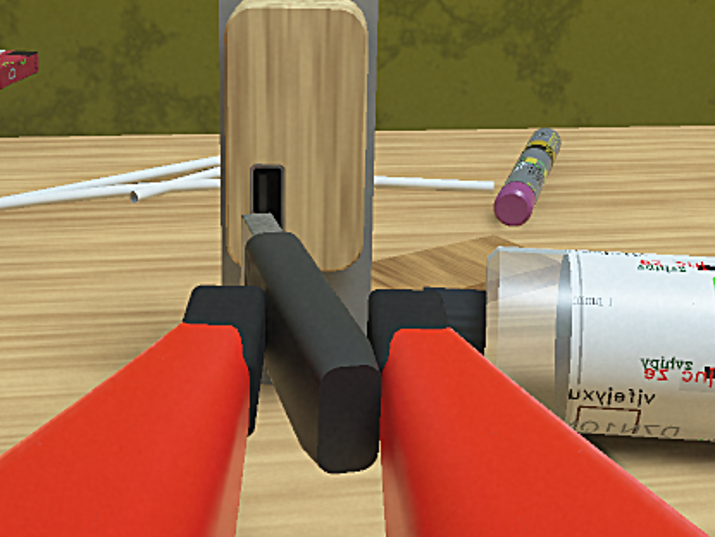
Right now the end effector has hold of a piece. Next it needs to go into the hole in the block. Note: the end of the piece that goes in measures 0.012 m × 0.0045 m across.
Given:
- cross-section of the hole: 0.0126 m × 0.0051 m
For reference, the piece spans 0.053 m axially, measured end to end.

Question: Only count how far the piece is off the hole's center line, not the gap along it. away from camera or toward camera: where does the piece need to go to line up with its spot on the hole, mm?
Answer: away from camera, 4.3 mm

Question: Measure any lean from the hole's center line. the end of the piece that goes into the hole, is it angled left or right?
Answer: left

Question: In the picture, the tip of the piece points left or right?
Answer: left

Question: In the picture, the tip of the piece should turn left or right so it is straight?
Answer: right
